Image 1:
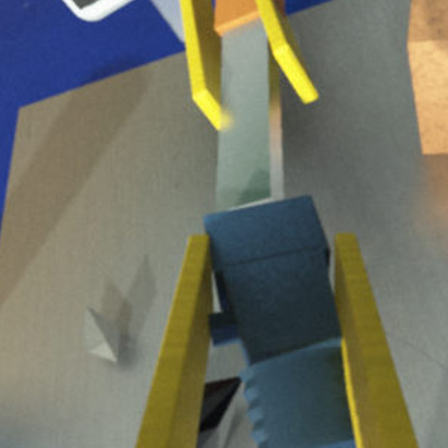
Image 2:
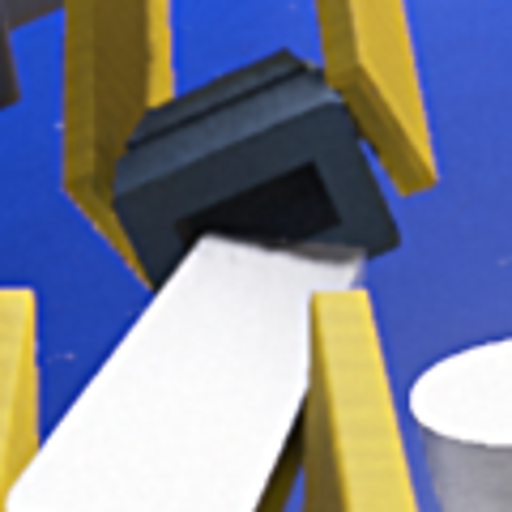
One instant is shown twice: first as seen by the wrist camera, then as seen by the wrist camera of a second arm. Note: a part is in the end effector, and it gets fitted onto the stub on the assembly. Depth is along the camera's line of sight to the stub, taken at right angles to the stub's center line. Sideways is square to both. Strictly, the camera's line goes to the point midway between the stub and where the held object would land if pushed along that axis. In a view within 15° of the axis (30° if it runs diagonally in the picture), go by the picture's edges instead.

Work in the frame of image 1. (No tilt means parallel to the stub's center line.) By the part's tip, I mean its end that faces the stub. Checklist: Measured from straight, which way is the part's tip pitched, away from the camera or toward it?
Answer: The tip is pitched 7° away from the camera.
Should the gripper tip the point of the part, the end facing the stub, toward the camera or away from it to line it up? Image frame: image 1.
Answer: Toward the camera
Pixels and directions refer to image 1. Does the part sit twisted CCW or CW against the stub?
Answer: It sits twisted 27° CW.
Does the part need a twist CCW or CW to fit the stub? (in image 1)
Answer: It needs a 27° twist CCW.
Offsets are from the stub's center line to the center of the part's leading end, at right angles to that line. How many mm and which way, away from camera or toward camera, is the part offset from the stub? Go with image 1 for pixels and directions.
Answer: 4.1 mm toward the camera.
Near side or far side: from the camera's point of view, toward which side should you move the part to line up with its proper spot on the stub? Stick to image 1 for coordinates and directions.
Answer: Far side
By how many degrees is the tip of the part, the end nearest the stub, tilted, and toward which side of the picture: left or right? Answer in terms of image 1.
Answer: 12° to the left
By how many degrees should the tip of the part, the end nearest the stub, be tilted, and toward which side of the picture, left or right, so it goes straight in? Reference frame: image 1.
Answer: 12° to the right
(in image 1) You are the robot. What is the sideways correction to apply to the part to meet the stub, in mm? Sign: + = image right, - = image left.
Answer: -1.9 mm
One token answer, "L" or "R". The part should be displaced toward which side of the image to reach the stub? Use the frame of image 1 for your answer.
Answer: L
